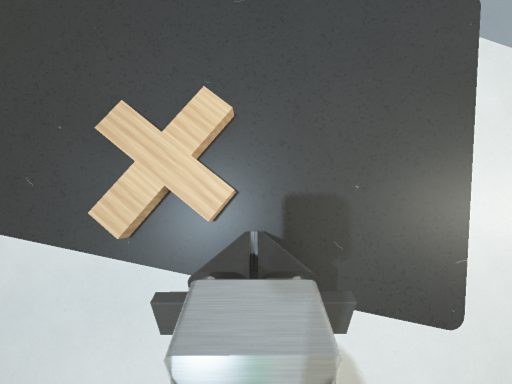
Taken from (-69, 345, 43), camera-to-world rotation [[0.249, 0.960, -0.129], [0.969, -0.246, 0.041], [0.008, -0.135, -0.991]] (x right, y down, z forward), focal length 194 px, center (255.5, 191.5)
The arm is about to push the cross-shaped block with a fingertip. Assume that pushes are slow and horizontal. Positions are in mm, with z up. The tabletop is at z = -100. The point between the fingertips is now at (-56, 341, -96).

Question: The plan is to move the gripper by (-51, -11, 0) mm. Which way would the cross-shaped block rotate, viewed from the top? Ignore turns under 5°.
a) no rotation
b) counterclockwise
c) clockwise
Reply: b

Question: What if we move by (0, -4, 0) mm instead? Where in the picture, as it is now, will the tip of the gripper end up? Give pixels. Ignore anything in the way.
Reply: (247, 240)
